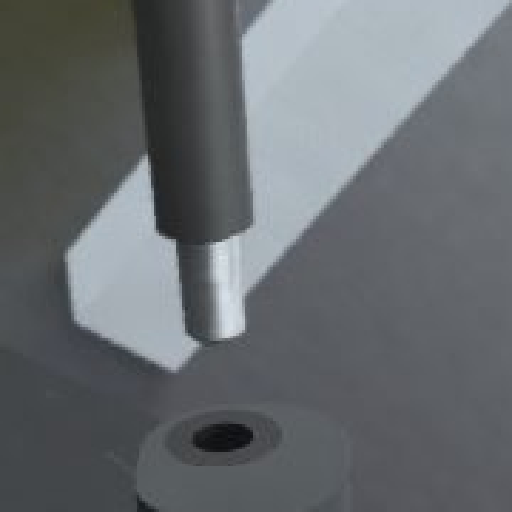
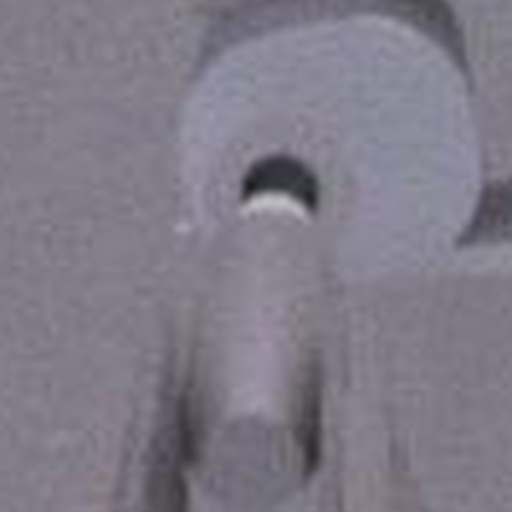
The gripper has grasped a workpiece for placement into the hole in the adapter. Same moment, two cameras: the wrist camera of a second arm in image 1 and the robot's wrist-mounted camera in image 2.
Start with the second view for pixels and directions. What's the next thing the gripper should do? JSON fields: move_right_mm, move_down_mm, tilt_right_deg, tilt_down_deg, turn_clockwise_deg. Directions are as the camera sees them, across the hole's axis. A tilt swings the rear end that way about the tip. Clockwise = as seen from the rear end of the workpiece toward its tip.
{"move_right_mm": 0.2, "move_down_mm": 0.1, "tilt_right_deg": 0, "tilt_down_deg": 0, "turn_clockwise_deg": 0}
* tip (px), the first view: [215, 336]
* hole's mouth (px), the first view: [222, 437]
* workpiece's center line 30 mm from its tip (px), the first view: [185, 7]
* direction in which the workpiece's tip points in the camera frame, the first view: [0.08, 0.87, 0.49]
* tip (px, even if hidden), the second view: [273, 229]
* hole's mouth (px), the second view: [280, 193]
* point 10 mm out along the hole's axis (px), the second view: [276, 228]
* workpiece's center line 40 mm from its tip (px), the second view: [256, 415]
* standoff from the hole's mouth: 10.5 mm
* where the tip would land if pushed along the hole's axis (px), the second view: [277, 192]
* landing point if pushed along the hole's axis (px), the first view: [224, 436]
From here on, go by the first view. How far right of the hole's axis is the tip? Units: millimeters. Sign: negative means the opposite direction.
+0.1
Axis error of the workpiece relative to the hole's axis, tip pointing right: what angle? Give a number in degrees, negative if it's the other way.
0
